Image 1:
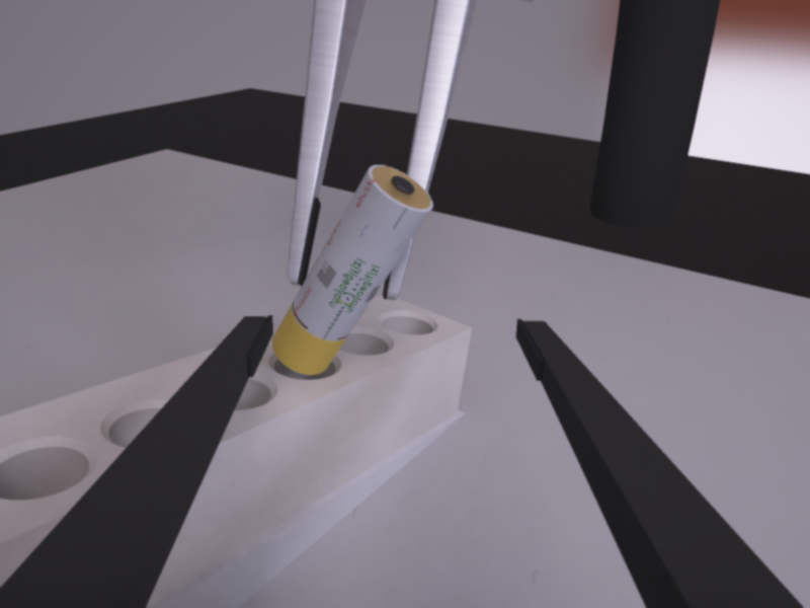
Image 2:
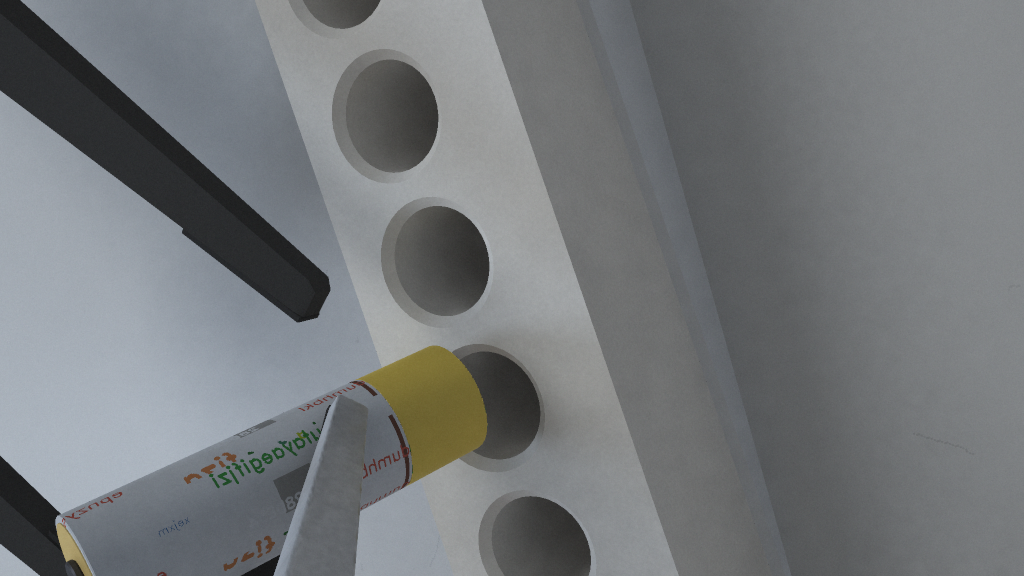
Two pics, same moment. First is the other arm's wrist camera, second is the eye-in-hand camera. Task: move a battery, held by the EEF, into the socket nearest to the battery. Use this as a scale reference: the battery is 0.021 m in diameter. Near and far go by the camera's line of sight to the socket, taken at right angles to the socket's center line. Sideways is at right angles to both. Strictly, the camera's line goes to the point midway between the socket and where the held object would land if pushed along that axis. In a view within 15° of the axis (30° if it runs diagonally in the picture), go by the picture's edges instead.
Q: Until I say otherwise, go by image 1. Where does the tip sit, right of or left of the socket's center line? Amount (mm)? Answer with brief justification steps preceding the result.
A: Tip at (300, 351), socket at (305, 362)
Gap along the axis ≈ 6.2 mm
Pushed straight in, it lands at (299, 367)
Its miss has a component of 5.7 px left
Scale that way ≈ 2.93 px/mm
Offset = 5.7 / 2.93 = 1.9 mm
So: Left, 1.9 mm
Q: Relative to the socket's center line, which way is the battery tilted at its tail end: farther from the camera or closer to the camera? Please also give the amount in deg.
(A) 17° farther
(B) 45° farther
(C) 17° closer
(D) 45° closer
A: C
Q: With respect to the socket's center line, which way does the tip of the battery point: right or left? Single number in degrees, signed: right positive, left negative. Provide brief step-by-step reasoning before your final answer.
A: Tip at (300, 351)
50 mm back along its center line: (368, 240)
If it were straight, that would be at (310, 206)
The difference has a component of 59.3 px right
At about 3.31 px/mm, that's 59.3 / 3.31 = 17.9 mm
Its tail end leans asin(17.9 / 50) = 21° that way, so its tip points left
So: -21
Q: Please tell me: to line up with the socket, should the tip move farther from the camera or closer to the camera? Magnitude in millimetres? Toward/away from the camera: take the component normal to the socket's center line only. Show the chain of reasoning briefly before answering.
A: Image 1: tip at (300, 351), socket at (305, 362)
Image 2: tip at (453, 396), socket at (485, 408)
Let g be the gap along the axis, d the offset away from image 1's camera, and s the offset to the right in image 1
s ≈ -1.9 mm
In image 1 it looks 3.5 mm out along the axis: 0.89 g + 0.46 d = 3.5
In image 2 it looks -4.8 mm across the axis (down is positive): 0.84 d + 0.55 s = -4.8
Solving: g = 6.2 mm, d = -4.5 mm
So: Farther, 4.5 mm
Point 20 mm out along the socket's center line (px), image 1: (309, 309)
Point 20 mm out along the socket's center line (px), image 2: (429, 439)
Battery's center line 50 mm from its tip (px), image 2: (206, 519)
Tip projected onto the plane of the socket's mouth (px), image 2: (470, 388)
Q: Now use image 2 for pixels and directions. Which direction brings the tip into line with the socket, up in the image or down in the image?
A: Down
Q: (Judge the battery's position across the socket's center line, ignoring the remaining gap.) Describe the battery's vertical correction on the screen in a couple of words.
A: Move it down
